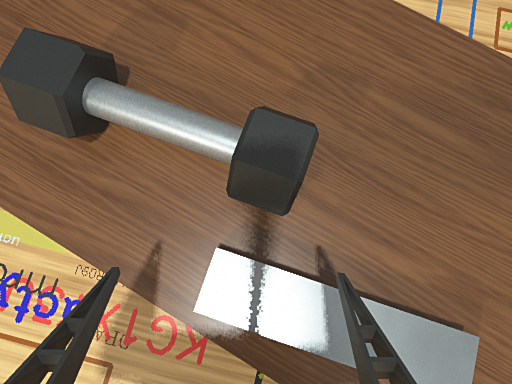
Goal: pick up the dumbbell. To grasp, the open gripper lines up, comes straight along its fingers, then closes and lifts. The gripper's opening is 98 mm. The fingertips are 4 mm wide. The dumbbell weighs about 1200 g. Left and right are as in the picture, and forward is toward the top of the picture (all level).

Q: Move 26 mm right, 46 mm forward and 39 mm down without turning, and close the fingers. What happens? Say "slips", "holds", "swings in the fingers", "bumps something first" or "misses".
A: slips

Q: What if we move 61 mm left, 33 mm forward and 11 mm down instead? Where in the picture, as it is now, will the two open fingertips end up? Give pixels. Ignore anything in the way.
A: [12, 201] and [206, 207]

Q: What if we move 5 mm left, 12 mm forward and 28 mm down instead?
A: [134, 245] and [313, 250]
